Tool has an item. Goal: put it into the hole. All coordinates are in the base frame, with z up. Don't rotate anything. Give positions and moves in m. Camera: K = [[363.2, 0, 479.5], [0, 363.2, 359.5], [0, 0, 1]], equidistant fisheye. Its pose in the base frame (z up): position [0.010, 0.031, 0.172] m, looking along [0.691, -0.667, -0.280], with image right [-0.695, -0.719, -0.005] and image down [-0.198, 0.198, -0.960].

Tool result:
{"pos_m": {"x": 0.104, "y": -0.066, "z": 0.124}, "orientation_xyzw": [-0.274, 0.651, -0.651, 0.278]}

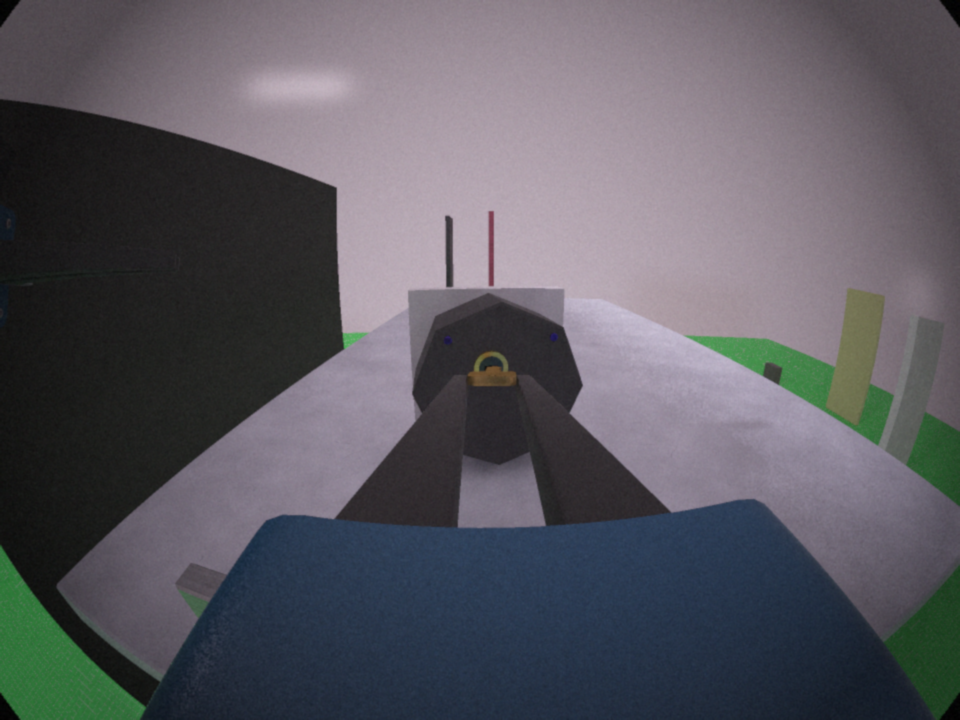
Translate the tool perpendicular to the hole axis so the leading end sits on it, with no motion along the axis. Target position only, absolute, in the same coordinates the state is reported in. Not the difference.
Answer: {"x": 0.104, "y": -0.066, "z": 0.121}
